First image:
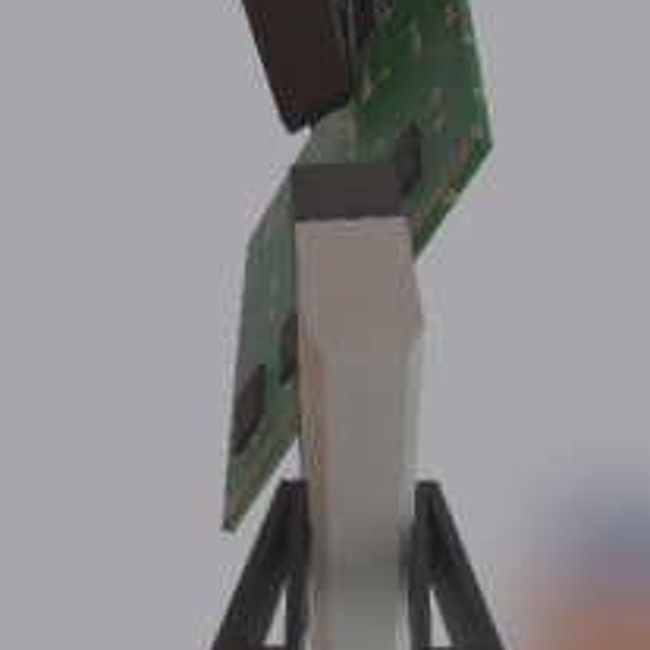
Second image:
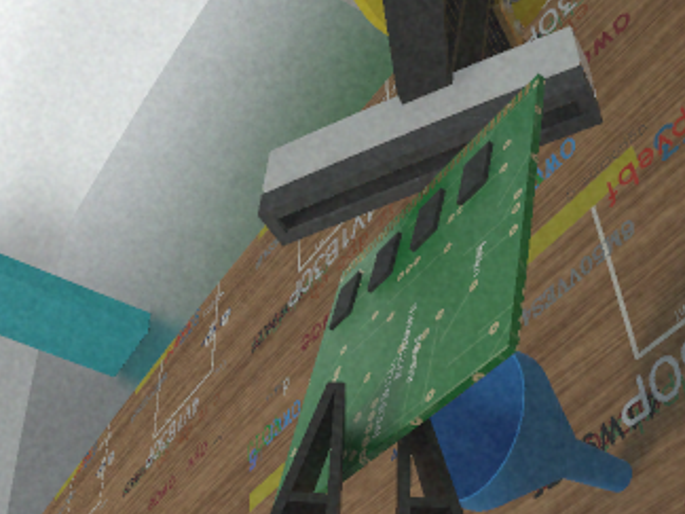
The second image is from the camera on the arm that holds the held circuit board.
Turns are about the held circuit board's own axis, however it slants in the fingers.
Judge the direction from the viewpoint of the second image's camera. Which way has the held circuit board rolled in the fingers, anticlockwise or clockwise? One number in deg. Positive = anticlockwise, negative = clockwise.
-31.8
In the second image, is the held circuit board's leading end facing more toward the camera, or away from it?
Away
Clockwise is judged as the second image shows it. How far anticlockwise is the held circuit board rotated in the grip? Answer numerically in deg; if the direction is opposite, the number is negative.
-31.8
